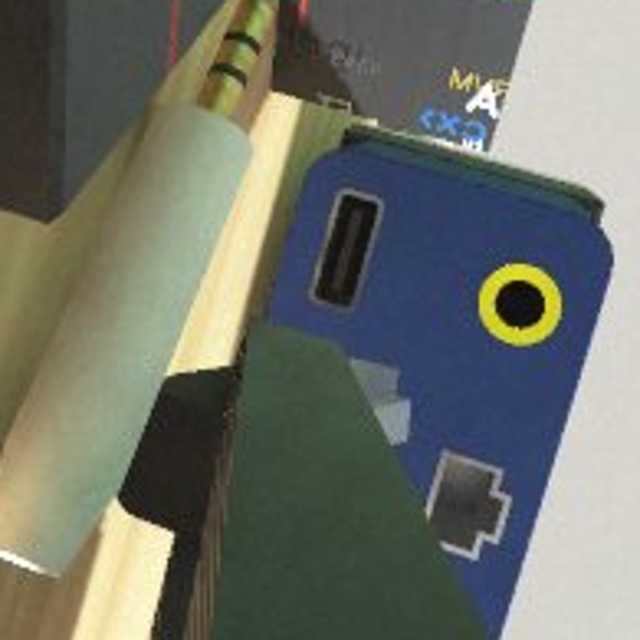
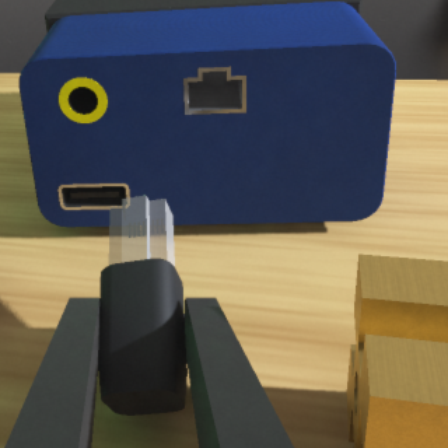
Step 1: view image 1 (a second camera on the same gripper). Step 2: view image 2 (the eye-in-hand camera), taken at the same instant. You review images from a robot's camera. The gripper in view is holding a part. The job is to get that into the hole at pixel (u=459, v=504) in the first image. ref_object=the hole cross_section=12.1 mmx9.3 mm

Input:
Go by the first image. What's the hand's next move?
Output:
Tilt the part's tail end 26.1° right, pivoting on its tip. Turn it 10.9° clockwise, as seen from its tail end. Move the part 13.9 mm right and 17.1 mm away from the camera. Then push it straight in.
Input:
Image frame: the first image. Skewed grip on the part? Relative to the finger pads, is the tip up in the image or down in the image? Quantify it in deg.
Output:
0.0°
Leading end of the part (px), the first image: [371, 409]
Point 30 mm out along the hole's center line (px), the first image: [452, 590]
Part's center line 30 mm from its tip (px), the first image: [219, 446]
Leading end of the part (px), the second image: [141, 210]
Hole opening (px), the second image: [215, 95]
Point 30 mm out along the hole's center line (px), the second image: [219, 154]
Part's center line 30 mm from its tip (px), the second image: [143, 352]
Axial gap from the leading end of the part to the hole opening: 24.6 mm
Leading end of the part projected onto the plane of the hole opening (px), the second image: [148, 156]
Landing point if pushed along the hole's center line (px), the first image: [389, 366]
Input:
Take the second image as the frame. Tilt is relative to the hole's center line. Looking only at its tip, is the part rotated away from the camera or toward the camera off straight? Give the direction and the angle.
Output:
Toward the camera, 25.8°
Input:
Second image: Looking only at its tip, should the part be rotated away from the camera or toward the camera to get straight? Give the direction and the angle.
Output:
Away from the camera, 25.8°
